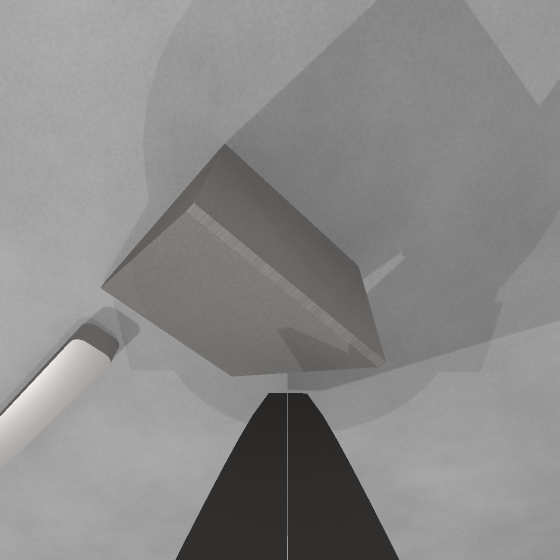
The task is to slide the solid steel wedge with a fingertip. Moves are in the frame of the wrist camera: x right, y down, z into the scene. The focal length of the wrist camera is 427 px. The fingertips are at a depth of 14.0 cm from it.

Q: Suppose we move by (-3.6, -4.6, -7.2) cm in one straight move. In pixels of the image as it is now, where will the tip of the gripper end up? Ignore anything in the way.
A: (70, 242)

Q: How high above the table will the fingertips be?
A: 4.3 cm

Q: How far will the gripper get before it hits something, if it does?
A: About 1.9 cm

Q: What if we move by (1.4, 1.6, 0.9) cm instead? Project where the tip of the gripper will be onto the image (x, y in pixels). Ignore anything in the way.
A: (327, 440)

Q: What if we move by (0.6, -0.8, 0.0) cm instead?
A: (307, 375)
